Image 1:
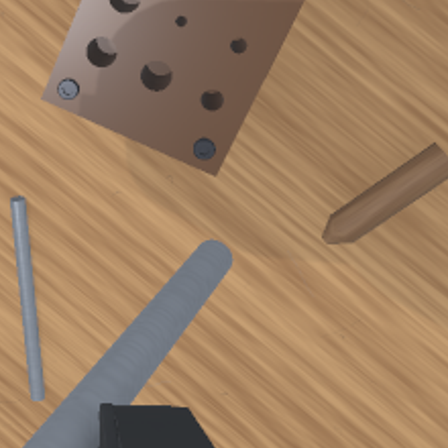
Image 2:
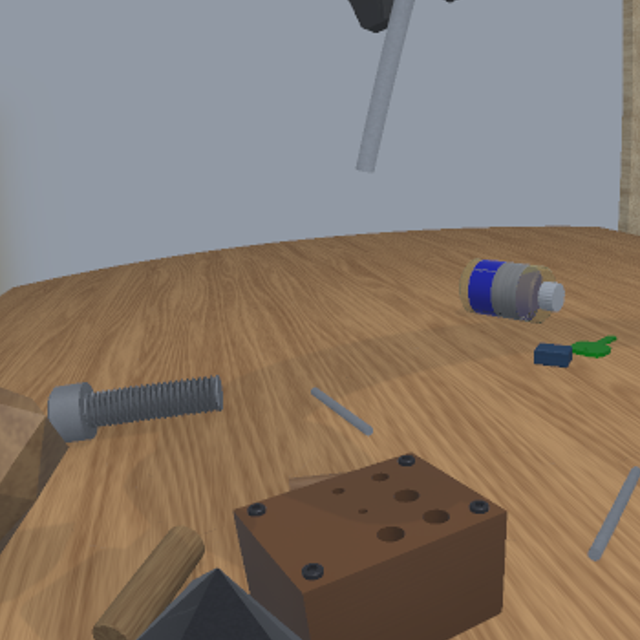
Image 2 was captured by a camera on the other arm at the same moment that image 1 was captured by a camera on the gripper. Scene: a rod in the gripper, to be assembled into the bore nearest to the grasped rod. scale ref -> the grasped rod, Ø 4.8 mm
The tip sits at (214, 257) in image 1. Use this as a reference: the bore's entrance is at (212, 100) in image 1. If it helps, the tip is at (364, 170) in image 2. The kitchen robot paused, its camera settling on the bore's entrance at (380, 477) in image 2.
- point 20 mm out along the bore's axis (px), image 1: (212, 121)
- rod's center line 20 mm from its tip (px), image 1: (160, 324)
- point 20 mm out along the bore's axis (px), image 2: (376, 415)
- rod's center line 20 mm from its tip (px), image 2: (381, 96)
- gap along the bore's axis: 89.2 mm
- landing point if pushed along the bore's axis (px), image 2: (379, 477)
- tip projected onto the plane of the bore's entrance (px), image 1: (212, 99)
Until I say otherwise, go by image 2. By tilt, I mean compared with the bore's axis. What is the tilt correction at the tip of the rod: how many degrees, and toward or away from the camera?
11° toward the camera
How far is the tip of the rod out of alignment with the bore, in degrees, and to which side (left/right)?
13 degrees, left
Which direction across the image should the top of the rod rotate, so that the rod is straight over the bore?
Left
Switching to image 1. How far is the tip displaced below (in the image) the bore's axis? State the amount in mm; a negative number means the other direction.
-0.2
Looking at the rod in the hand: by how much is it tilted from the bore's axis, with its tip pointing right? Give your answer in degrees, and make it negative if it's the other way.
17
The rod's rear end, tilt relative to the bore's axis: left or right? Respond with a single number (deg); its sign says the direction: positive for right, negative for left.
-17
